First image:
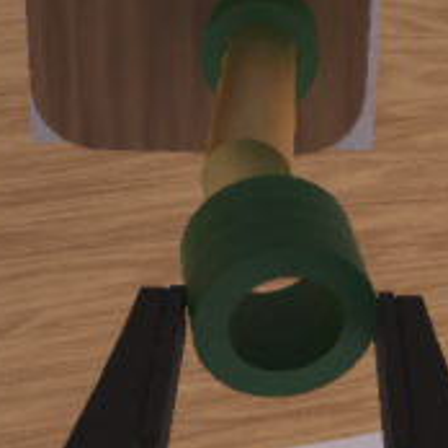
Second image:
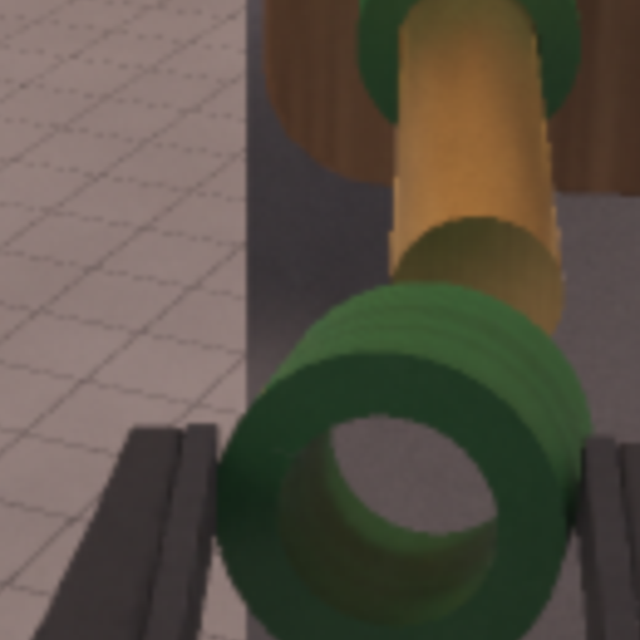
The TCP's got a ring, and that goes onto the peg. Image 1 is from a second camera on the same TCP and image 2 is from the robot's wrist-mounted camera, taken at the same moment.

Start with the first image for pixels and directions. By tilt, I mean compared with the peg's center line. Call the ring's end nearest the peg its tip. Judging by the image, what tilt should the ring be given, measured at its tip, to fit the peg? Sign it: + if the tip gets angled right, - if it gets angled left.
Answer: 10°

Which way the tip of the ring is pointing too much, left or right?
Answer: It points too much to the left.

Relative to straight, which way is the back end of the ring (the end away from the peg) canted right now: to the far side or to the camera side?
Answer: Far side

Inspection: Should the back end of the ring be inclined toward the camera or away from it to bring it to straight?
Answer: The back end should be inclined 8° toward the camera.

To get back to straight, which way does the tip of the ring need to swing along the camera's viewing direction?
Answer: Away from the camera

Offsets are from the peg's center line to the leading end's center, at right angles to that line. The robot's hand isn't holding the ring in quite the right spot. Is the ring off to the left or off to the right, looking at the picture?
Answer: It's off to the right.

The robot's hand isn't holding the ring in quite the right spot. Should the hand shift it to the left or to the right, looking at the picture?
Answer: It should shift it to the left.

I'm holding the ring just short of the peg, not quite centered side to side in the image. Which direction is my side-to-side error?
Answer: Rightward.
